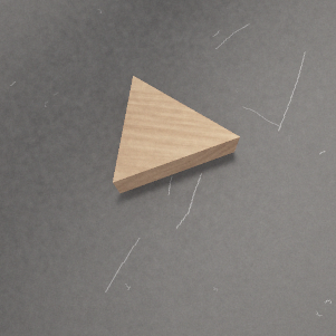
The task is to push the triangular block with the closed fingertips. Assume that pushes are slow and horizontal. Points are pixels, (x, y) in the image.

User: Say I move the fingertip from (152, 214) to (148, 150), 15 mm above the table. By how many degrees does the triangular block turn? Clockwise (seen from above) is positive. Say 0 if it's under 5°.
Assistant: 29

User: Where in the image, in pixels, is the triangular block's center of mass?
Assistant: (163, 137)
